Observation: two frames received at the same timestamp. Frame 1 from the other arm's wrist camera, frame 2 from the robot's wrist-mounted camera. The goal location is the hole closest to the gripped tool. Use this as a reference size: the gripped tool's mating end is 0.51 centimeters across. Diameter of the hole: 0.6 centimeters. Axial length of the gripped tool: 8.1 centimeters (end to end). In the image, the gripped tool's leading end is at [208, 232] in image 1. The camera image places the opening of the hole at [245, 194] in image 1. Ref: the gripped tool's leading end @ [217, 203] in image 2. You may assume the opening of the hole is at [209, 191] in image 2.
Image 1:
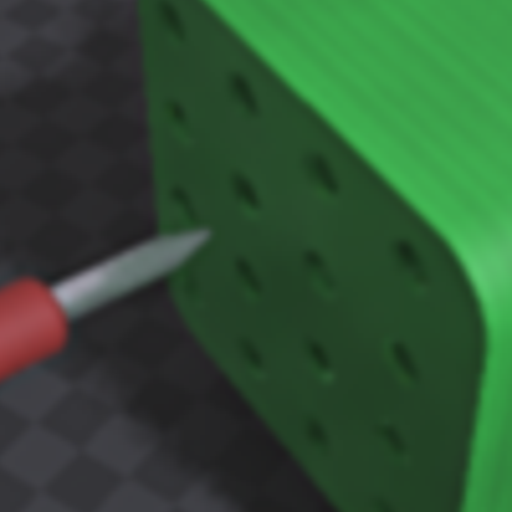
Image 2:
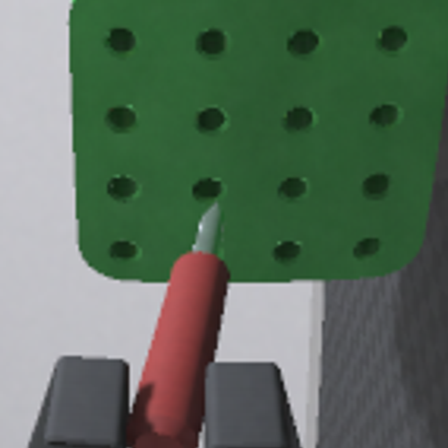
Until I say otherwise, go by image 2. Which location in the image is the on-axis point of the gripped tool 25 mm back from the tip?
[204, 262]
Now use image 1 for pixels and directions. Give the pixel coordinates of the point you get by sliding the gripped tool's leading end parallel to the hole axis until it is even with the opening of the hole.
[254, 211]
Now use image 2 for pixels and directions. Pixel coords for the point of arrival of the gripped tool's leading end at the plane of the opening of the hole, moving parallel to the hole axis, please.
[216, 183]
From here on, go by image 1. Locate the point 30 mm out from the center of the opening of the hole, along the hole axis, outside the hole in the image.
[68, 276]
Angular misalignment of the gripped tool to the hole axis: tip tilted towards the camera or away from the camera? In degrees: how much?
11° away
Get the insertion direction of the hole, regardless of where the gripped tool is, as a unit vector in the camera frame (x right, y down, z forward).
[0.80, -0.41, 0.44]
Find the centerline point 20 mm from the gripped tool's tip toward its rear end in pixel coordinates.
[98, 286]
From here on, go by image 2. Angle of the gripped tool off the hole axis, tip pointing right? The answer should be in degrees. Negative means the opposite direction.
7
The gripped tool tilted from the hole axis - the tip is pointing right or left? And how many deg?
7° right
